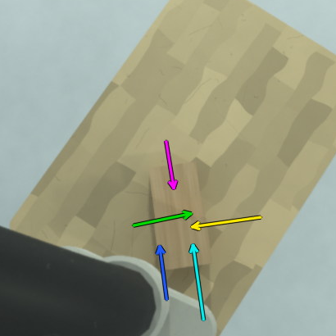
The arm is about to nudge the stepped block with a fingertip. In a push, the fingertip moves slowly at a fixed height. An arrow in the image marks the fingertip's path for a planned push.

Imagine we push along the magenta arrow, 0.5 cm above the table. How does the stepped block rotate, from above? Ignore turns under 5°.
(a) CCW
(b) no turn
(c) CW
b
